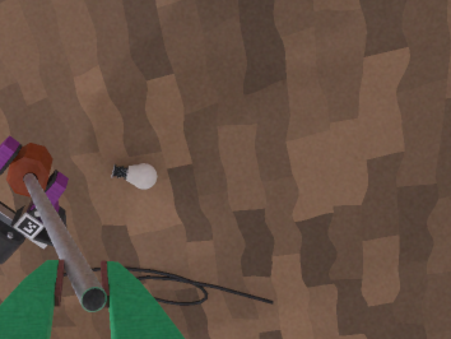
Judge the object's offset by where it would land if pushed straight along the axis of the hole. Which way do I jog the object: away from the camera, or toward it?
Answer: away

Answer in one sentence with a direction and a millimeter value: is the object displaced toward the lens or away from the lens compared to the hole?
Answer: It is displaced 1.6 mm toward the lens.

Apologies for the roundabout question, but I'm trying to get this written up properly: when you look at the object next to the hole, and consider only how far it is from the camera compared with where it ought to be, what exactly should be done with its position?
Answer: Move it farther from the camera

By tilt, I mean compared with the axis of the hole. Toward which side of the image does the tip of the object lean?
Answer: Left

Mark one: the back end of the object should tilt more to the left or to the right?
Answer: left

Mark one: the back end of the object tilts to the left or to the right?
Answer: right

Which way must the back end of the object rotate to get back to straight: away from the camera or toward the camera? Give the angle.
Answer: Away from the camera, 14°
